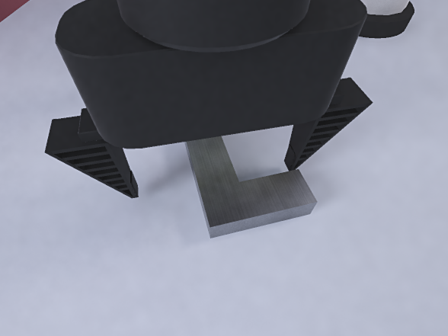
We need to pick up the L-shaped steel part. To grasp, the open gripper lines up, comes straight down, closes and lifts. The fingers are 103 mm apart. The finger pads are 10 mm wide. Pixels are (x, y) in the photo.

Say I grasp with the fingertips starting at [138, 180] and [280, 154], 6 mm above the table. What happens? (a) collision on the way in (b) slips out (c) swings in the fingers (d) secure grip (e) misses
d
